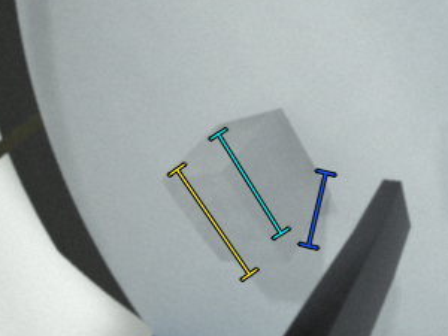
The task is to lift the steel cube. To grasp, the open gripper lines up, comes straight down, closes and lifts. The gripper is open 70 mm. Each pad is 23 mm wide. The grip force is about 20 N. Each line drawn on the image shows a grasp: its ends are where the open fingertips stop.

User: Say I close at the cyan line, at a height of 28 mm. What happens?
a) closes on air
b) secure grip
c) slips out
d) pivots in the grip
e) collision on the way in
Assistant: b
